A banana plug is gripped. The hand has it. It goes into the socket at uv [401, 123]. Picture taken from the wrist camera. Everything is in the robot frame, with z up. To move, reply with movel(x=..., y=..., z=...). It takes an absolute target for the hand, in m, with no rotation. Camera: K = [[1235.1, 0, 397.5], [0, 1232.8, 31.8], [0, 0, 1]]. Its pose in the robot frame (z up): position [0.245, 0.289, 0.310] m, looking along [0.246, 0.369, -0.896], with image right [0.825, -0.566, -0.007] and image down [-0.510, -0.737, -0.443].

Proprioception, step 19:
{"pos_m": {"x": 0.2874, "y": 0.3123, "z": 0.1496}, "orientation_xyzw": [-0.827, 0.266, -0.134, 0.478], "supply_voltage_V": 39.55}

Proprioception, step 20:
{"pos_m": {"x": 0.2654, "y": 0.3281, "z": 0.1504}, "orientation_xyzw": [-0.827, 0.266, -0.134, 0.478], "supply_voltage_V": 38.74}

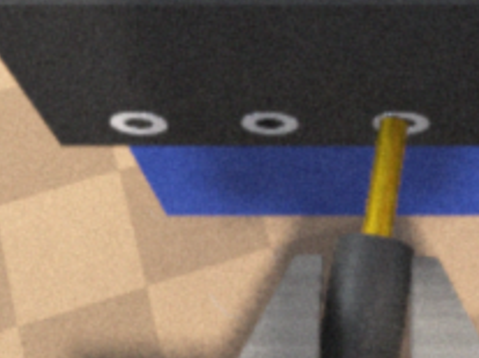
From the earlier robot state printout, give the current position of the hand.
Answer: {"x": 0.2654, "y": 0.3281, "z": 0.1504}

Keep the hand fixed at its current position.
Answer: movel(x=0.2654, y=0.3281, z=0.1504)

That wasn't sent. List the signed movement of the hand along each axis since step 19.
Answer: {"x": -0.0220, "y": 0.0158, "z": 0.0008}

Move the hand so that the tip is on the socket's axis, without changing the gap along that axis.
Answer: movel(x=0.2661, y=0.3276, z=0.1395)
